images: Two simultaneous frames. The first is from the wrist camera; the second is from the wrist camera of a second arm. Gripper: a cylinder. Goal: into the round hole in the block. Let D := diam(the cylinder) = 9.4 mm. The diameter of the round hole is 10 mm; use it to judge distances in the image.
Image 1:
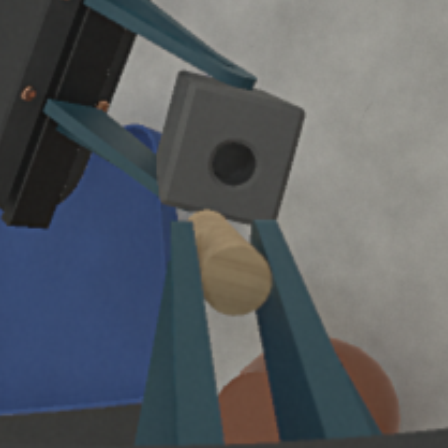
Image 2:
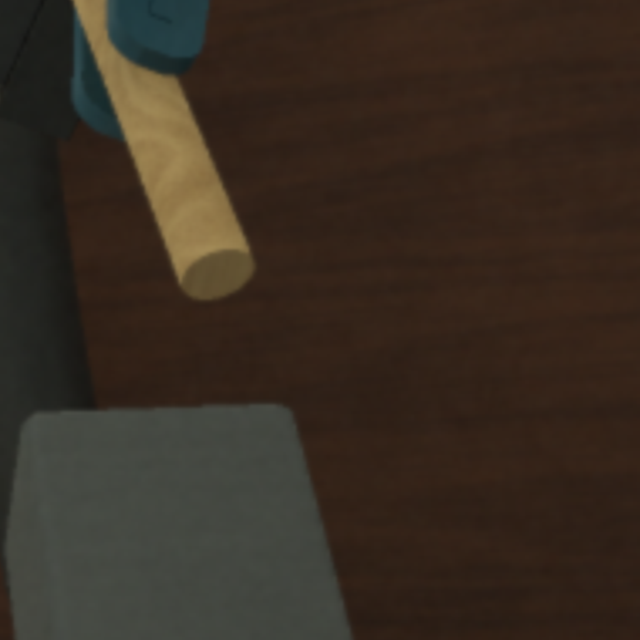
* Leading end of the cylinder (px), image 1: (206, 234)
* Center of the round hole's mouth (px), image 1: (234, 165)
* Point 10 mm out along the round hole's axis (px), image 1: (239, 172)
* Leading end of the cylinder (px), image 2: (218, 274)
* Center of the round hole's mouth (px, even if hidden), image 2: (153, 476)
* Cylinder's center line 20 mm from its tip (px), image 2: (172, 160)
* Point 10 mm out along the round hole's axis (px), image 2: (139, 406)
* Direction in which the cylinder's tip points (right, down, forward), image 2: [0.23, 0.81, -0.54]
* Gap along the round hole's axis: 25.6 mm
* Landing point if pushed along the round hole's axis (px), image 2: (262, 444)
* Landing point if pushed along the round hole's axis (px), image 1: (198, 208)
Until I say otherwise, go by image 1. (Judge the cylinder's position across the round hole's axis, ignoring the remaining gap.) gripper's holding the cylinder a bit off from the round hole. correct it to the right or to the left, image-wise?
to the right
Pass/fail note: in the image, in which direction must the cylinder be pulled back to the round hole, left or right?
Right
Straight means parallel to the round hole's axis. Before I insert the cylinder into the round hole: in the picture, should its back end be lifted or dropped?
Dropped
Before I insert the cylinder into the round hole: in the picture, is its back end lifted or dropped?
Lifted
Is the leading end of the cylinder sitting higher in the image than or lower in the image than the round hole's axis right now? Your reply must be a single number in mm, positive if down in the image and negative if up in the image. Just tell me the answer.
9.8
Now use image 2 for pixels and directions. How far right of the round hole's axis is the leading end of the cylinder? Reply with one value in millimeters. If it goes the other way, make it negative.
12.7
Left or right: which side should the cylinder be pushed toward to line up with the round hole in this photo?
left
